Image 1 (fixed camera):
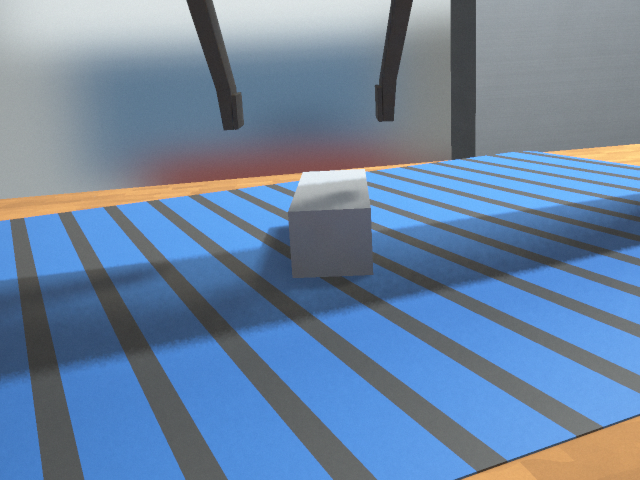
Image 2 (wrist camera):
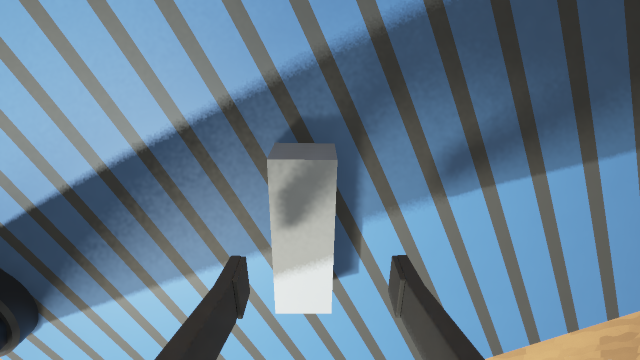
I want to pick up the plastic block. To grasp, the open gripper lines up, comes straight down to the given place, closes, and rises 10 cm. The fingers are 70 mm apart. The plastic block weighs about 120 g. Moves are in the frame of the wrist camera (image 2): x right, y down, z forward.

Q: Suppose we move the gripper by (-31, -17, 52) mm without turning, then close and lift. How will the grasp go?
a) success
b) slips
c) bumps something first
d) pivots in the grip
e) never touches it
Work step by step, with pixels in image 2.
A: Open fingertips: (220, 224) and (325, 224)
Their height above the table: 14 mm
Way in: a finger hits the plastic block at (329, 224).
Answer: c

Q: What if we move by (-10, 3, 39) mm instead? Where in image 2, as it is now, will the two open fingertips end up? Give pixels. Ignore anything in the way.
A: (247, 259) and (359, 259)

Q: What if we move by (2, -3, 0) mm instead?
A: (253, 267) and (394, 266)

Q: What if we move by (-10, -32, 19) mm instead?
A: (238, 205) and (363, 205)

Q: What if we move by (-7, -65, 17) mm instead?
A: (243, 147) and (370, 147)

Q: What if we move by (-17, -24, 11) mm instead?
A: (221, 223) and (353, 223)

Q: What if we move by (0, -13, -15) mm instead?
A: (240, 256) and (397, 255)

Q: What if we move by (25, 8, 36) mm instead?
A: (302, 269) and (416, 269)

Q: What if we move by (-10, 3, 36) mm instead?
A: (246, 260) and (359, 260)
